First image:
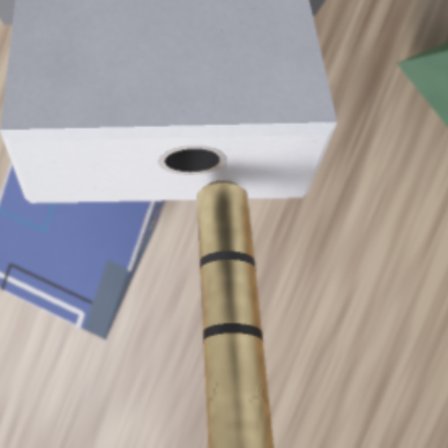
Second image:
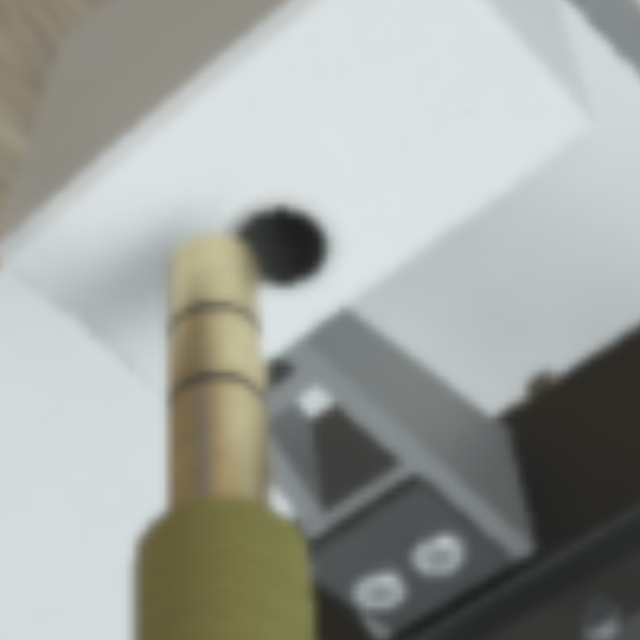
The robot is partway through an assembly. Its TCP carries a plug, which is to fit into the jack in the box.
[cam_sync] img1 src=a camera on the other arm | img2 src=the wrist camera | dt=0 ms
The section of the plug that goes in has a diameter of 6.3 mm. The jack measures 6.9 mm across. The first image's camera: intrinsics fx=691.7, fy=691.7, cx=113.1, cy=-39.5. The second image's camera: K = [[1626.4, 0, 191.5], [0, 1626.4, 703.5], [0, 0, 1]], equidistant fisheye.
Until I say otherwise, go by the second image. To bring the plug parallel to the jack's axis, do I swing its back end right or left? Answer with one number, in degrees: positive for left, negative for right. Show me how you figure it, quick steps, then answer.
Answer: Leading end at [212, 264]
30 mm back along its center line: [220, 560]
If it were straight, that would be at [179, 548]
The difference has a component of 41.6 px right
At about 17.78 px/mm, that's 41.6 / 17.78 = 2.3 mm
Its back end leans asin(2.3 / 30) = 4° that way, so its leading end points left
=> 4

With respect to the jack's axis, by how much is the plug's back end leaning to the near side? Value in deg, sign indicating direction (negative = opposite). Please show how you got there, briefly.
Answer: If it were straight, the plug would be seen about 32° from end-on
It's seen about 34° from end-on
Its back end leans 34 - 32 = 2° to the far side, so its leading end points to the near side
=> -2
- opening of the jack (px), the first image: [192, 160]
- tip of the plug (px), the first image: [221, 188]
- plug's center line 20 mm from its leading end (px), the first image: [235, 369]
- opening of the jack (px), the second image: [281, 247]
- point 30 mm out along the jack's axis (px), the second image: [266, 522]
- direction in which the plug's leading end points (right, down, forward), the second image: [-0.01, -0.76, 0.65]
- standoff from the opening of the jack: 2.3 mm
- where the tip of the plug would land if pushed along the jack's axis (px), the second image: [214, 247]
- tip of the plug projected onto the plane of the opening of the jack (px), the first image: [219, 170]

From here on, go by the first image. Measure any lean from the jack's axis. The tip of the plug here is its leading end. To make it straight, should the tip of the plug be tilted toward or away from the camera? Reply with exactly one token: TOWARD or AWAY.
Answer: TOWARD

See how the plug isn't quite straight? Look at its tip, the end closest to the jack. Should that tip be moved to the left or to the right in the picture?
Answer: Left

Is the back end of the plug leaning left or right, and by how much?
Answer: Left, 2°
